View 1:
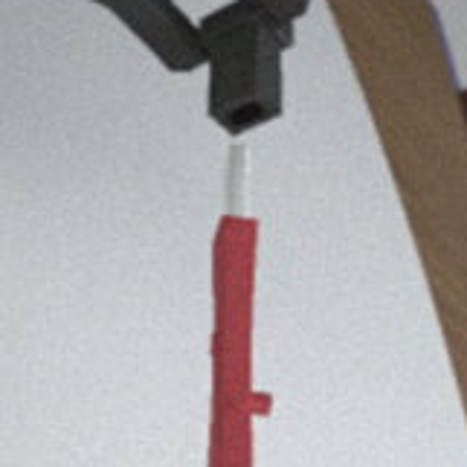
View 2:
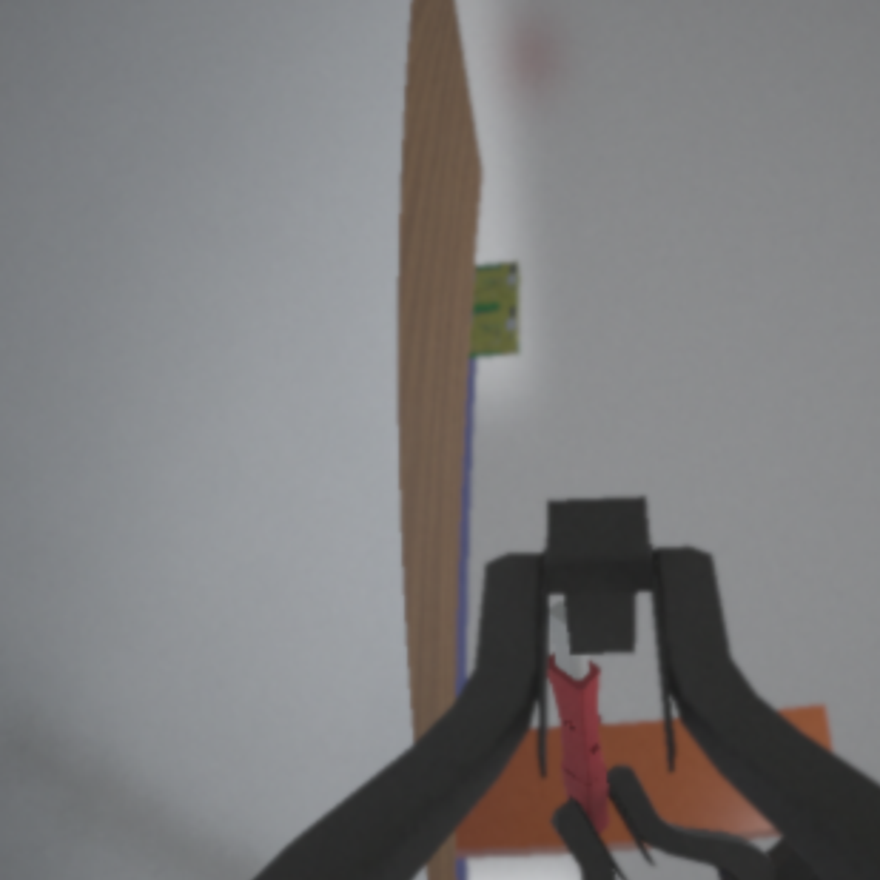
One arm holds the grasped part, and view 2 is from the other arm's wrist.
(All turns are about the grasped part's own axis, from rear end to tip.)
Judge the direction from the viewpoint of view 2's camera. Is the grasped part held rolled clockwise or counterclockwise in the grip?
counterclockwise
